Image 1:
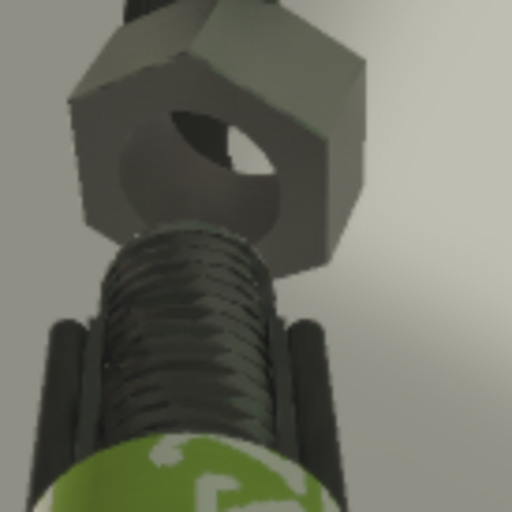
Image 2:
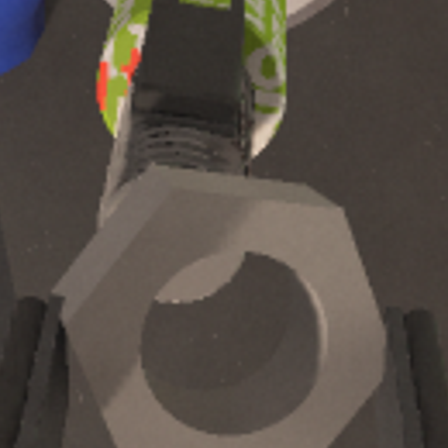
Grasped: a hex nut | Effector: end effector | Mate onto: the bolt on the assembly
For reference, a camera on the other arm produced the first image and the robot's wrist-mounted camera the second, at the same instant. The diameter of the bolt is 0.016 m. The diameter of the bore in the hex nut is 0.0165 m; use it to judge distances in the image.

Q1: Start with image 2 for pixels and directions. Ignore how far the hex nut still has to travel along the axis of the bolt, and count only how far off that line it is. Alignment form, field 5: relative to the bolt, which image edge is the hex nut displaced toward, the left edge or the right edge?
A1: Right edge
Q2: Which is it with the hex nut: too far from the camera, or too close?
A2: Too close to the camera, 1 mm.
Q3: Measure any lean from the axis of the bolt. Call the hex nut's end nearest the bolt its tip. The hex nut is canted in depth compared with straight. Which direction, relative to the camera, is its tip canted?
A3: Away from the camera
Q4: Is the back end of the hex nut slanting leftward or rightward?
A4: It slants rightward.
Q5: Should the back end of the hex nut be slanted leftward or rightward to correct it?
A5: It should be slanted leftward.
